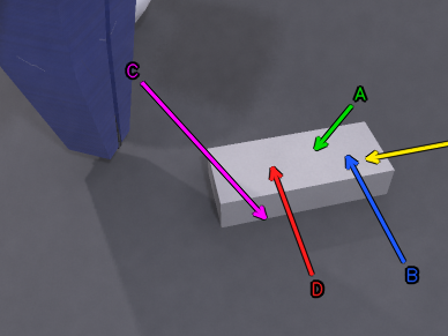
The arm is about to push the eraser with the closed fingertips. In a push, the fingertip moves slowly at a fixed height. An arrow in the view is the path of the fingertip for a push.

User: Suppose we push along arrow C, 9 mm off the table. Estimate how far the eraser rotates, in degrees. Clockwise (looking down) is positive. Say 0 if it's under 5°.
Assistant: -49
